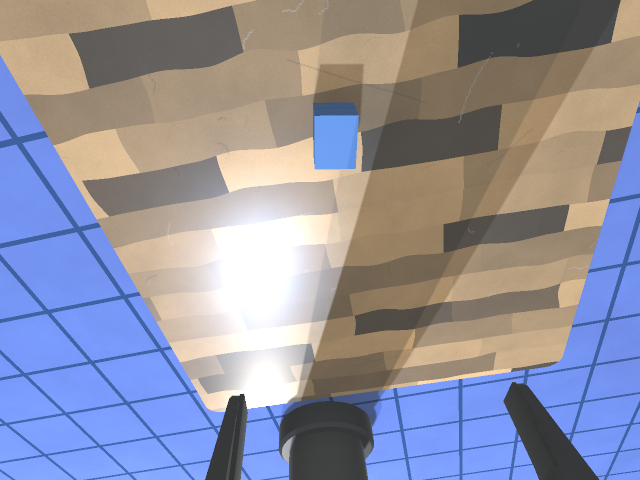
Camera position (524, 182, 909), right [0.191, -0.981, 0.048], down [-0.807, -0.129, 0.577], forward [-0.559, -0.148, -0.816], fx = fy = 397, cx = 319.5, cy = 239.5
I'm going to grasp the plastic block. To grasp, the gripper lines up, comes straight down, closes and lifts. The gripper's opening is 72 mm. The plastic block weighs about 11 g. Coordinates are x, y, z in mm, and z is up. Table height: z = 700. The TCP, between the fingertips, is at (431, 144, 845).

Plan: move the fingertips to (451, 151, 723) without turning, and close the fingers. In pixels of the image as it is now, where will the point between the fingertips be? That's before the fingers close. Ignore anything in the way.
(335, 150)

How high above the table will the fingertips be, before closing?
23 mm

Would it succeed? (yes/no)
no
